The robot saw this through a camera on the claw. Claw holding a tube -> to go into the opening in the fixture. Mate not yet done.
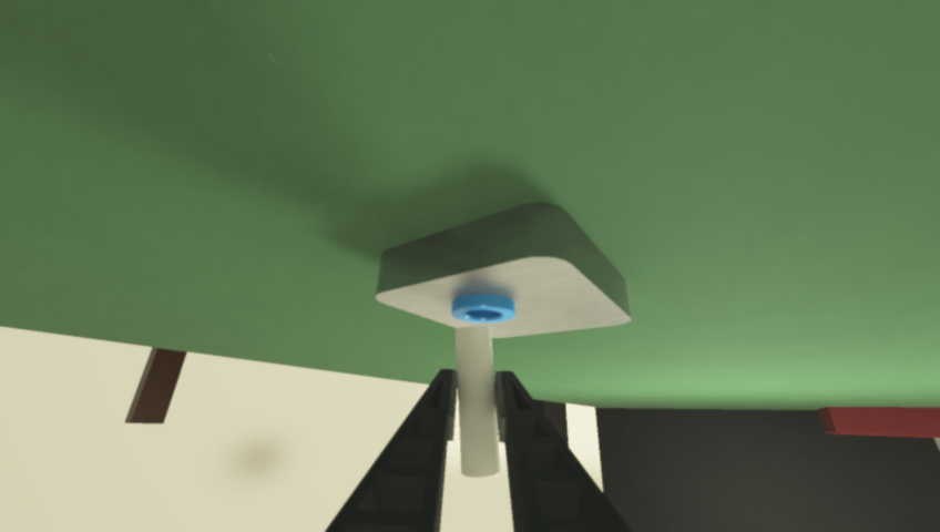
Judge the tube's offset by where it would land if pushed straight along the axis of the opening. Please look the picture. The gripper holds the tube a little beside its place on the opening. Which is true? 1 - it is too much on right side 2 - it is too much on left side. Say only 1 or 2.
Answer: 2

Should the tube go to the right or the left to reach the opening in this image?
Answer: The right

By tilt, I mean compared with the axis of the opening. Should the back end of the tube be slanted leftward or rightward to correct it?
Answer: It should be slanted leftward.

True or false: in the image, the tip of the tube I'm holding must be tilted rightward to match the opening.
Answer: True

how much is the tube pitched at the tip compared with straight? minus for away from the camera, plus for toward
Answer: +8°

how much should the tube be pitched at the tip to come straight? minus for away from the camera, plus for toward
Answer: -8°
